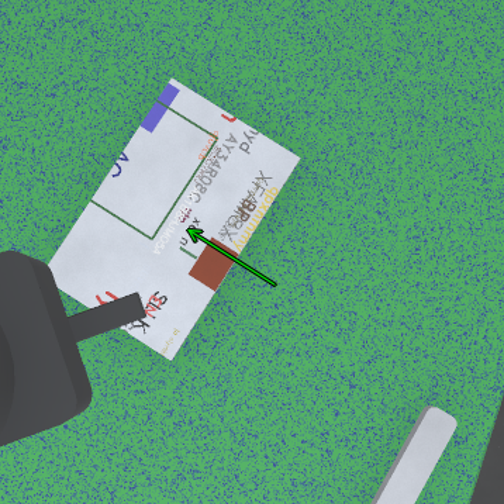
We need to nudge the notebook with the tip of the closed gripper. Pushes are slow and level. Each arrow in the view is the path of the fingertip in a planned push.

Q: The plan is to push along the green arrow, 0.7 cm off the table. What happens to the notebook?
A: It slides along with almost no turn.
